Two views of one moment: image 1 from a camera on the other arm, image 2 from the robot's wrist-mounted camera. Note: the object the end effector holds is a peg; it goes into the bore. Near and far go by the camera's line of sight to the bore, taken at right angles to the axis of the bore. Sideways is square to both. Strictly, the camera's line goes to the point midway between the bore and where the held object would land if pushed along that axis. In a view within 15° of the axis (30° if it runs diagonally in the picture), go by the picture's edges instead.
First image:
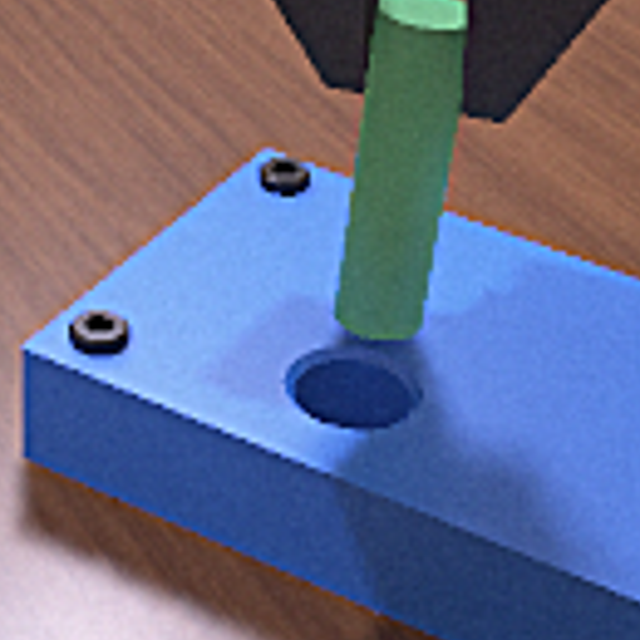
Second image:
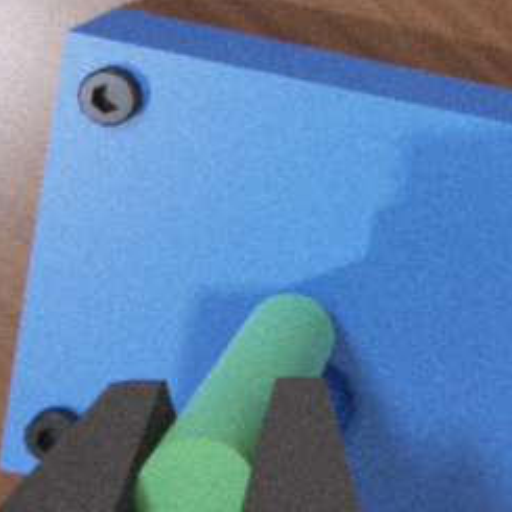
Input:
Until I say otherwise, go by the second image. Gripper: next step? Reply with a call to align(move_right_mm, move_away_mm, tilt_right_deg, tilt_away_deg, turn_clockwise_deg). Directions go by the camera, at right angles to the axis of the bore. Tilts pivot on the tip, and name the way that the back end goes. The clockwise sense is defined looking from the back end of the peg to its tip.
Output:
align(4.1, 8.5, 2, 4, 0)
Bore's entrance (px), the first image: x=353, y=386
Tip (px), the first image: x=378, y=316
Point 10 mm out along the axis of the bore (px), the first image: x=364, y=302
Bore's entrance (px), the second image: x=298, y=409
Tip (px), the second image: x=289, y=336
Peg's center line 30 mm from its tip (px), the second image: x=207, y=476
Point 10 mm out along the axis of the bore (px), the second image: x=277, y=459
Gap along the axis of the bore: 2.3 mm
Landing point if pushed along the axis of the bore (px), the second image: x=294, y=326
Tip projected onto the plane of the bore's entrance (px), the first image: x=375, y=335
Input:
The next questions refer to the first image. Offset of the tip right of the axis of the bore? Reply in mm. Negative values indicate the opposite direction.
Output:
1.5
